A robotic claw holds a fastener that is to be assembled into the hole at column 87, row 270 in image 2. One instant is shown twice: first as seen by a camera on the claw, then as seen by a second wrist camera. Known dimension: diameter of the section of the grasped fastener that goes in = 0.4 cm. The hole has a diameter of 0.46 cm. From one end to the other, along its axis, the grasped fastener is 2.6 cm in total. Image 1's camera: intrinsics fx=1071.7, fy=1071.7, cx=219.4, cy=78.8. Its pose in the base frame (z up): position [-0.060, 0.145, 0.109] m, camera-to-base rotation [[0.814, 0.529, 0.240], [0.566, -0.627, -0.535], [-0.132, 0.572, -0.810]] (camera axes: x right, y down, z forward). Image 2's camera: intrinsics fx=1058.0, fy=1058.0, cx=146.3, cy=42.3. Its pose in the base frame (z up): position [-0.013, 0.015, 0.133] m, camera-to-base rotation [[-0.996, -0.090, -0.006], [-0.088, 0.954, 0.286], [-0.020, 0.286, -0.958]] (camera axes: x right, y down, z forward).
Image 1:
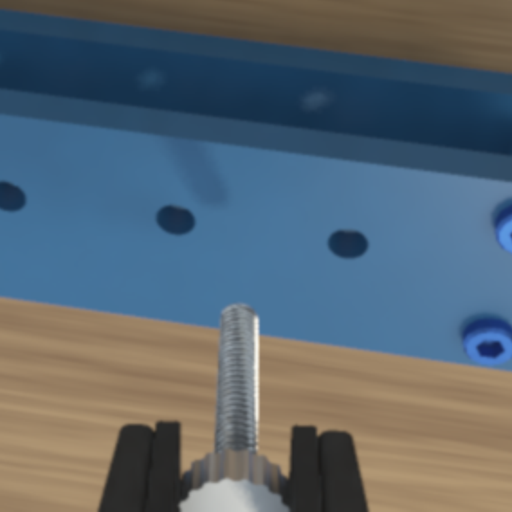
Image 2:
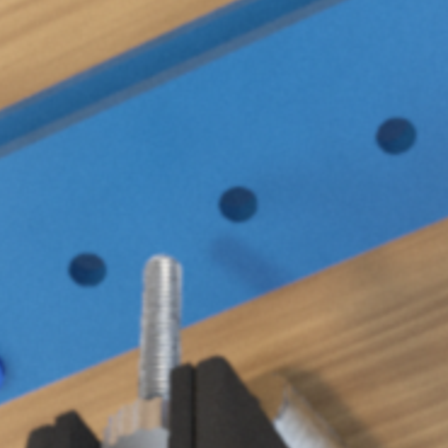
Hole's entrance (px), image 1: (348, 244)
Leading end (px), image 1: (238, 317)
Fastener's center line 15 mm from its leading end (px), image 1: (236, 421)
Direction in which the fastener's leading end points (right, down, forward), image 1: [0.03, -0.45, 0.89]
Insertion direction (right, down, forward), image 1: [0.13, -0.57, 0.81]
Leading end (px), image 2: (162, 268)
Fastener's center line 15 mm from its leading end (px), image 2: (159, 371)
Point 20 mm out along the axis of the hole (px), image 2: (73, 368)
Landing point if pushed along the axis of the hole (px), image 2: (163, 221)
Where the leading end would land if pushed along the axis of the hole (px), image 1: (250, 242)
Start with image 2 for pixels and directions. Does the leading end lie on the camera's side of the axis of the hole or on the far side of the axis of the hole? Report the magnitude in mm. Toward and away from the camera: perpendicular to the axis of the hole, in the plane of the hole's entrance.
7.1 mm to the camera's side
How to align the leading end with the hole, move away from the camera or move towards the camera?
Away
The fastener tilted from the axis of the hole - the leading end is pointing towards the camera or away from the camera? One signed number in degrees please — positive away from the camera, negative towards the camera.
-10
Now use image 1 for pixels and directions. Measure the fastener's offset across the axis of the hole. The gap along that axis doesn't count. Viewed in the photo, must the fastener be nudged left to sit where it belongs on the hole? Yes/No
No
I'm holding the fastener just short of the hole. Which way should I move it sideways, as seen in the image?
Right.
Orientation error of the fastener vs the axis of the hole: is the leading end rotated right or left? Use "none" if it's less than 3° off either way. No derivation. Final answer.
Left
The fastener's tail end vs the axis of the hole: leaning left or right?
Right
